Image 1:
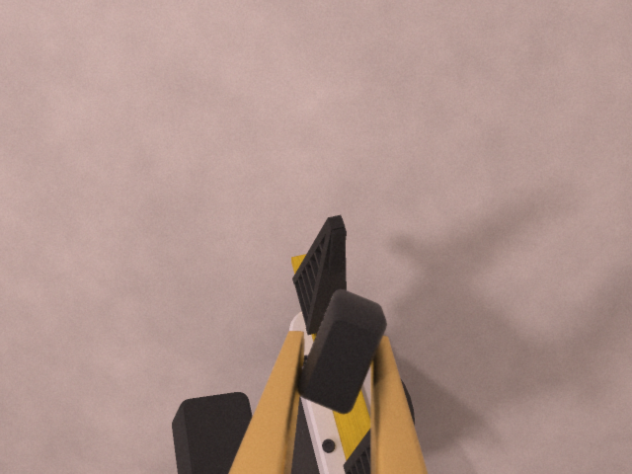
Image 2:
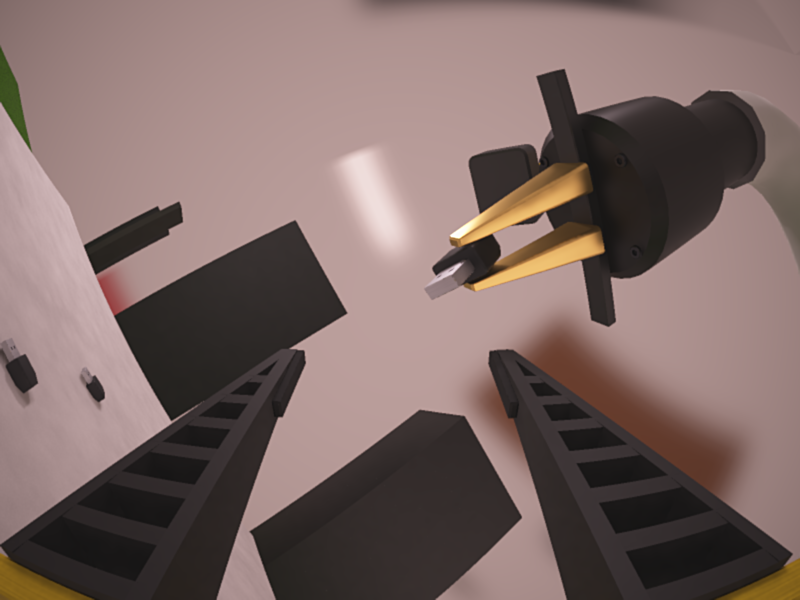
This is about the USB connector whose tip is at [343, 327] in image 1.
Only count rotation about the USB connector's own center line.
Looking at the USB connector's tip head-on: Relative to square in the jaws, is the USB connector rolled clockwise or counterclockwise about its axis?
counterclockwise
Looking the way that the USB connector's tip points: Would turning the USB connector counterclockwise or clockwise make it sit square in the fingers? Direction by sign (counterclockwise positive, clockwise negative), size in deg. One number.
+20
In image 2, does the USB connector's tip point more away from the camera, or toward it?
toward
